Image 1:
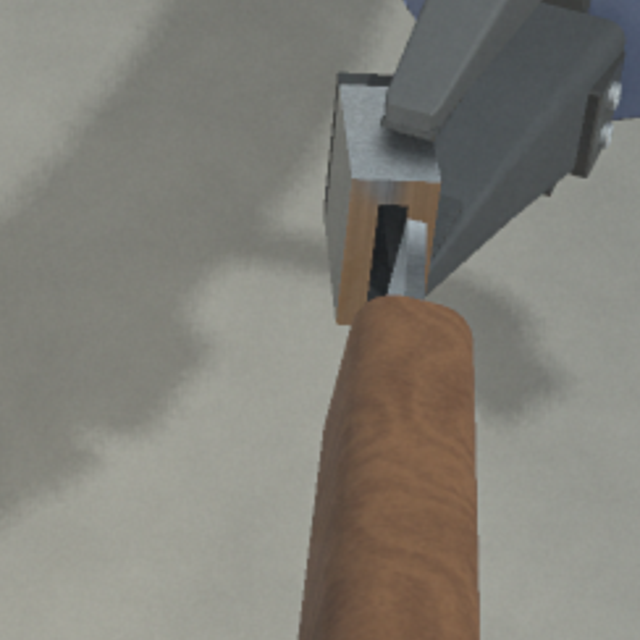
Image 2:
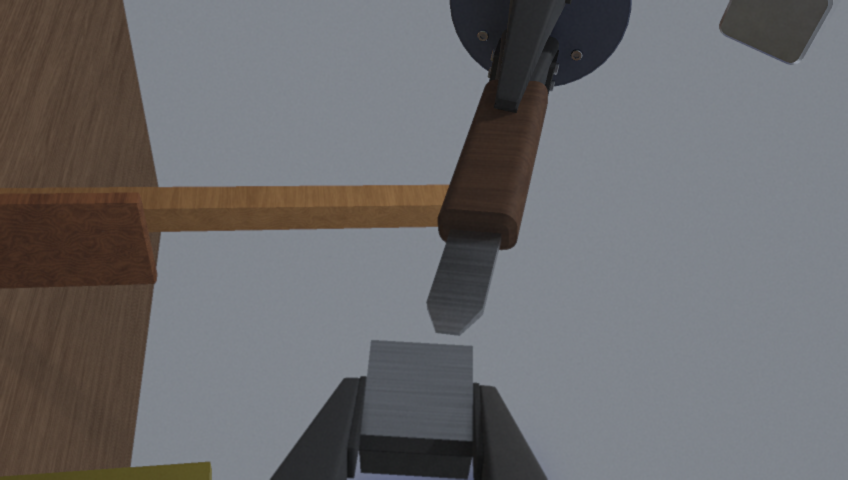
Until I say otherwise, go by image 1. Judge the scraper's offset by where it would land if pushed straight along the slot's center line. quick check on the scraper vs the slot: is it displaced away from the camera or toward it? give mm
toward the camera, 5.4 mm

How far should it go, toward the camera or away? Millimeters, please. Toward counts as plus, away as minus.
-5.4 mm

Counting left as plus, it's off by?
-2.3 mm

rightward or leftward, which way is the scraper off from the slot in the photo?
rightward

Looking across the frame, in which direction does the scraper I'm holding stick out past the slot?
To the right.

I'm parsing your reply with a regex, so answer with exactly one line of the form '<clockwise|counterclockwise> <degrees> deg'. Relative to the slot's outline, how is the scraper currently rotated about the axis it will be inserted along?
clockwise 8 deg

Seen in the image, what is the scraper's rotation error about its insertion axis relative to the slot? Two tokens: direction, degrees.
clockwise 8

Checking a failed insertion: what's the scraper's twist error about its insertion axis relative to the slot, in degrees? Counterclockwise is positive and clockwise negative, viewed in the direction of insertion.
-8°

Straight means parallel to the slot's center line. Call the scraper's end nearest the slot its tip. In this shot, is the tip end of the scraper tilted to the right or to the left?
It's tilted to the right.

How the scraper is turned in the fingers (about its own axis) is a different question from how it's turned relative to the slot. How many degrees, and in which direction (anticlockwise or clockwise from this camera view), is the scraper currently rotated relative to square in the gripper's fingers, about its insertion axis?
11°, clockwise

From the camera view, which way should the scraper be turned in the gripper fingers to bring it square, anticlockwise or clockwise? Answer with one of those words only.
anticlockwise

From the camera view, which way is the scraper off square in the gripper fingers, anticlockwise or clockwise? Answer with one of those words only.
clockwise

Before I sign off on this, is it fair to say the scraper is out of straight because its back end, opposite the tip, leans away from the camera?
No

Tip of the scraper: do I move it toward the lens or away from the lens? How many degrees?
Toward the lens, 13°
